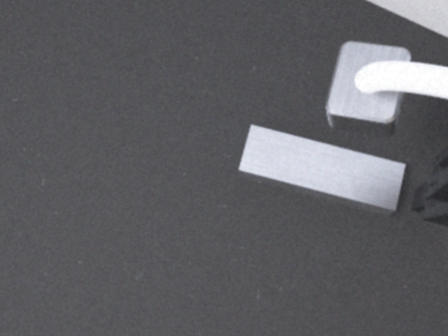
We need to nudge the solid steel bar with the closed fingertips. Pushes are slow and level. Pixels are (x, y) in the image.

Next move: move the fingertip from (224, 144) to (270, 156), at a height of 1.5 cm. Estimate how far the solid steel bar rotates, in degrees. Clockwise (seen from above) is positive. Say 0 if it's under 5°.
0
